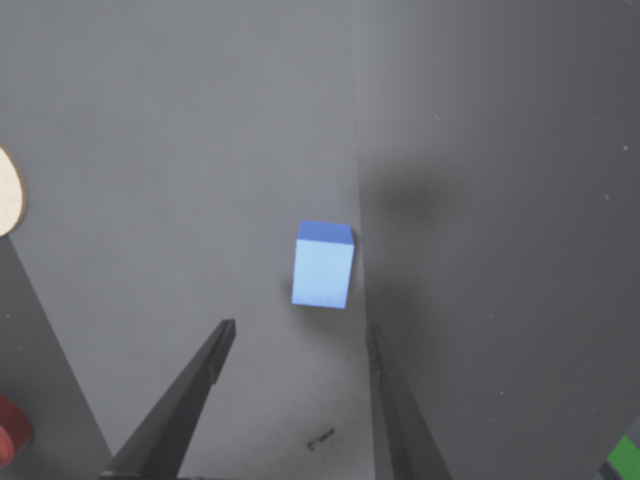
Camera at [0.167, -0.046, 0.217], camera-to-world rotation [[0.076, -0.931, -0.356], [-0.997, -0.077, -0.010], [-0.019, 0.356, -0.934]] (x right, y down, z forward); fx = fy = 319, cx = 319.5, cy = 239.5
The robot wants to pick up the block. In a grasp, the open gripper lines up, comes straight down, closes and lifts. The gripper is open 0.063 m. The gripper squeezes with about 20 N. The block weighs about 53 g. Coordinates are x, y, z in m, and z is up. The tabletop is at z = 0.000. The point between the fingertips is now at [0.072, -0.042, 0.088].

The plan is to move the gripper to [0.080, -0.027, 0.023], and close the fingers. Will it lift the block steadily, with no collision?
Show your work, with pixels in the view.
Open fingertips: [240, 255] and [334, 257]
Their height above the table: 0.023 m
Way in: a finger hits the block at [338, 273].
Answer: No.

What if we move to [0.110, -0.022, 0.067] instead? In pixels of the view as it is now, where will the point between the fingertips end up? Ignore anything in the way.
[269, 235]

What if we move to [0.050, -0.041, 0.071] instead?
[299, 341]

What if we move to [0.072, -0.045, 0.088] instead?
[307, 328]

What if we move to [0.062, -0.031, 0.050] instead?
[286, 301]
